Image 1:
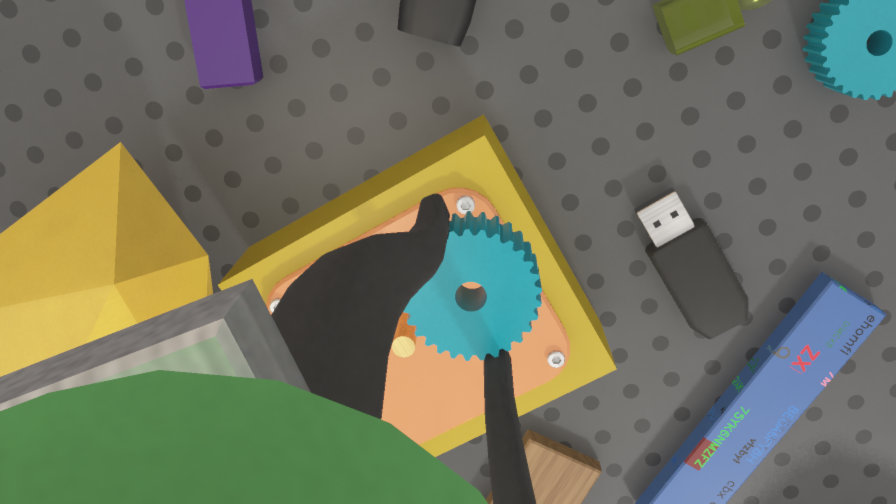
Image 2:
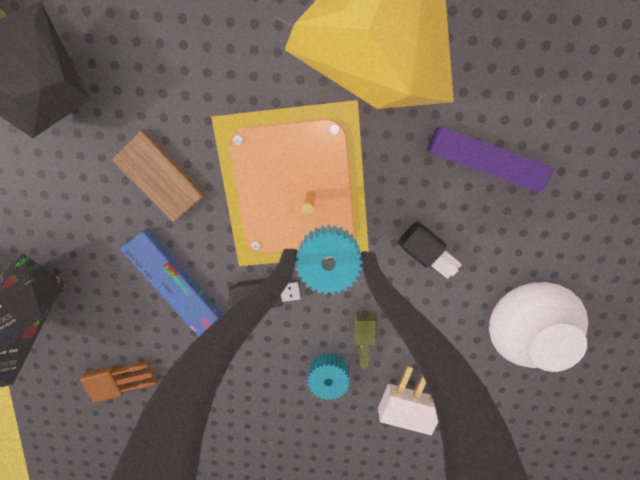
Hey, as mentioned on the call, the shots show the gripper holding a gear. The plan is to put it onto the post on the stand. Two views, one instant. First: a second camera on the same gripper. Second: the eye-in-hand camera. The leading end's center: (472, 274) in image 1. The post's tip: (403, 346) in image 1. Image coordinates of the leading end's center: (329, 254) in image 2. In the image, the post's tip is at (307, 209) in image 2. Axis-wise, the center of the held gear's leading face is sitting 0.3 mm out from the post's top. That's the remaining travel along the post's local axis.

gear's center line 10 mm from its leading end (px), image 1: (471, 292)
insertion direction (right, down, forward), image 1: [0.03, -0.32, 0.95]
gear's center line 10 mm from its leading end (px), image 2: (328, 262)
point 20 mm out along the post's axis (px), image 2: (303, 221)
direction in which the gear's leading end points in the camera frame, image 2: [0.03, -0.31, 0.95]
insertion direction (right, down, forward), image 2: [0.03, -0.32, 0.95]
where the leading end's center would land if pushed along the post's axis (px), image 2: (329, 253)
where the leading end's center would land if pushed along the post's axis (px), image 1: (472, 274)

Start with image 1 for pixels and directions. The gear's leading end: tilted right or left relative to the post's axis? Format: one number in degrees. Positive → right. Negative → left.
1

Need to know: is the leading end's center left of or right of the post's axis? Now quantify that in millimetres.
12.9 mm right

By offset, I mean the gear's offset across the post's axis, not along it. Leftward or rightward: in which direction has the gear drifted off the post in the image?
Rightward

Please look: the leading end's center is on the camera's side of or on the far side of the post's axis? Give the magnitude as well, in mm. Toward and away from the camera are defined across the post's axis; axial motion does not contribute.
18.8 mm to the camera's side

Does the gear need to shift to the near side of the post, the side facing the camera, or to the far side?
far
